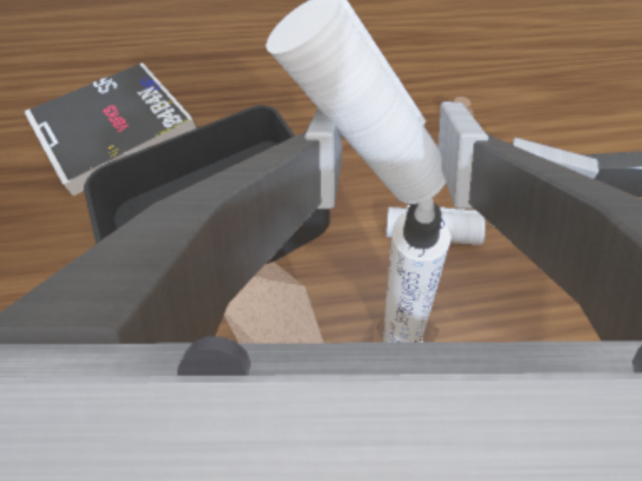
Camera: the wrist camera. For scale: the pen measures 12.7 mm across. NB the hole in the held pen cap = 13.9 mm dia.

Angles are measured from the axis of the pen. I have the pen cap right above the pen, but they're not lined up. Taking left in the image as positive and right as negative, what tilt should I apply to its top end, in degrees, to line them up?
-29.8°
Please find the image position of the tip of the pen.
[427, 201]
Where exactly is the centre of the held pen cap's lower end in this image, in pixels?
[419, 176]
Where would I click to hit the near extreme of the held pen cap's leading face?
[416, 203]
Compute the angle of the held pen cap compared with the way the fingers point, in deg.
68.0
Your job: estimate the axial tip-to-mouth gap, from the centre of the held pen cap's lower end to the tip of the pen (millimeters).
11.3
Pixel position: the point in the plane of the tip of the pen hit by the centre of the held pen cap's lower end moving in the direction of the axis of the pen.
[416, 199]
